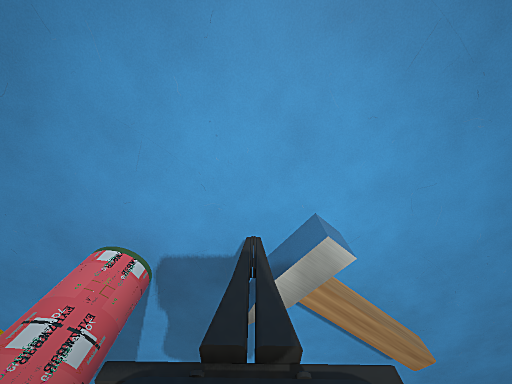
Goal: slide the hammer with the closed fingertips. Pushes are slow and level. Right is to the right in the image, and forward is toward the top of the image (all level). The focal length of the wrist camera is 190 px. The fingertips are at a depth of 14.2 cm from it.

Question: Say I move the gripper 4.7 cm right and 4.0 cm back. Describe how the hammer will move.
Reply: It slides along with almost no turn.

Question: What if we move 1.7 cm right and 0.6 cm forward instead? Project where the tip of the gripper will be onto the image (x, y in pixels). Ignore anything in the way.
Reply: (276, 234)

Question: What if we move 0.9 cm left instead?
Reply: (240, 240)

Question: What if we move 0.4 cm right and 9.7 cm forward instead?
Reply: (259, 94)

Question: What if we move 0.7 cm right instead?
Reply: (262, 240)

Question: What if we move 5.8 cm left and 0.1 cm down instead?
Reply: (176, 239)

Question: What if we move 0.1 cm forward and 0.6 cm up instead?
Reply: (253, 244)
